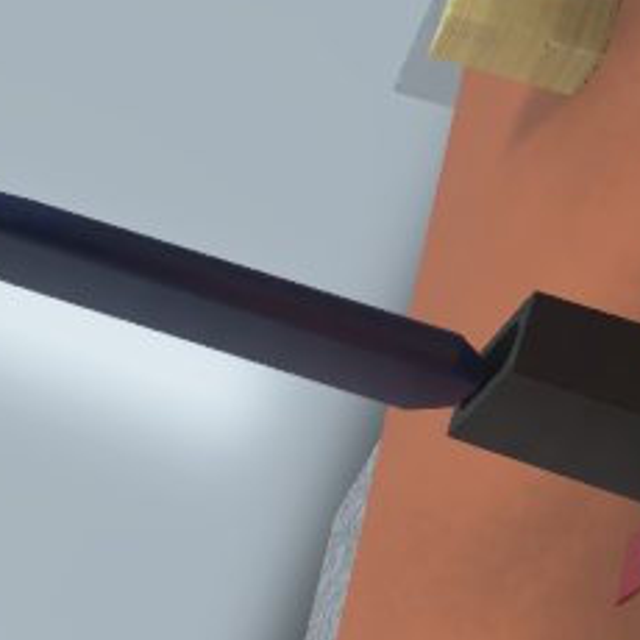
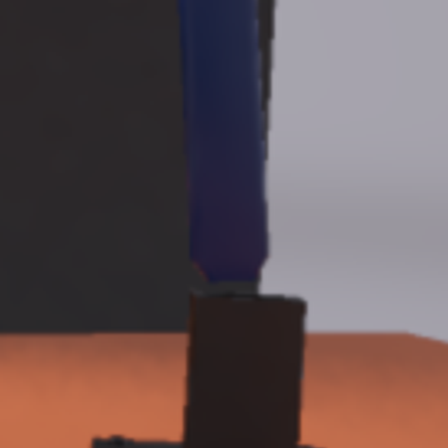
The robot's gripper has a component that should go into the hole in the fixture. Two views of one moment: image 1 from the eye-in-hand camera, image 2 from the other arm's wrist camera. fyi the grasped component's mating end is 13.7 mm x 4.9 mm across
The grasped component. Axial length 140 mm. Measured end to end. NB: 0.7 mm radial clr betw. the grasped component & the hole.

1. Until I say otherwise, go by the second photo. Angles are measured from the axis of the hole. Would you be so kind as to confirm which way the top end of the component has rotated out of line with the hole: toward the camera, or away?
Away
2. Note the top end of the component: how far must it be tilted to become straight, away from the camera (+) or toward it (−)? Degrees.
-3°
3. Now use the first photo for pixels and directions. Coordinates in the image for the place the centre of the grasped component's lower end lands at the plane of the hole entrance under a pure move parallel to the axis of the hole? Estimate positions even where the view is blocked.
[486, 391]
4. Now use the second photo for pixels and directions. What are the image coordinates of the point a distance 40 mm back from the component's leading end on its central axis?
[219, 49]
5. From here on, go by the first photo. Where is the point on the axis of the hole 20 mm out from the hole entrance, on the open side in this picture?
[307, 308]
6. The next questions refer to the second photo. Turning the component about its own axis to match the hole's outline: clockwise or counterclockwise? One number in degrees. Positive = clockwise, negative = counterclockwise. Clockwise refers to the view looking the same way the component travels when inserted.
0
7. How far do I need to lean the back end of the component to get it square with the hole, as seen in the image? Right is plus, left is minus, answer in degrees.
6°
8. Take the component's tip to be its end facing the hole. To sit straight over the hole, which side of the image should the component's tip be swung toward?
Left
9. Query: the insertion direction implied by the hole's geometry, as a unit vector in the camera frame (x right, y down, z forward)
[-0.06, 1.00, -0.05]
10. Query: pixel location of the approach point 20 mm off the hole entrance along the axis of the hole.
[254, 176]
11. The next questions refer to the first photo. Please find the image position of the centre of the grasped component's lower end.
[467, 385]
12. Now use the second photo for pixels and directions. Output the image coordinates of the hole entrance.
[247, 296]
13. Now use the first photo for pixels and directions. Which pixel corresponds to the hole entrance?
[488, 367]
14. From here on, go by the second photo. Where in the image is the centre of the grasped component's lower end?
[231, 281]
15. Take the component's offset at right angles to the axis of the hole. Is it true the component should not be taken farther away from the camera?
Yes
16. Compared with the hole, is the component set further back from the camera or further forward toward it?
Further back
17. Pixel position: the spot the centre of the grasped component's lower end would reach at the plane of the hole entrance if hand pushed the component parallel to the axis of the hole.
[230, 292]
